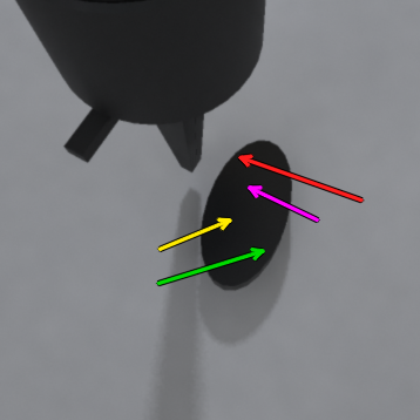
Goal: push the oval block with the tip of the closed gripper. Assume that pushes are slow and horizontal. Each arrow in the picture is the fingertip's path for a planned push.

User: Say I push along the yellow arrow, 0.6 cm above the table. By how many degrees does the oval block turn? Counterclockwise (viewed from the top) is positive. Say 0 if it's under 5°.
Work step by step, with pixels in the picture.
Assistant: The push goes from [160, 249] to [229, 220].
In the picture, it goes mostly right.
The center of mass is at [247, 213].
The push's line passes through the center of mass.
Pushing right, through the center of mass, slides it with almost no turn.
Answer: 0
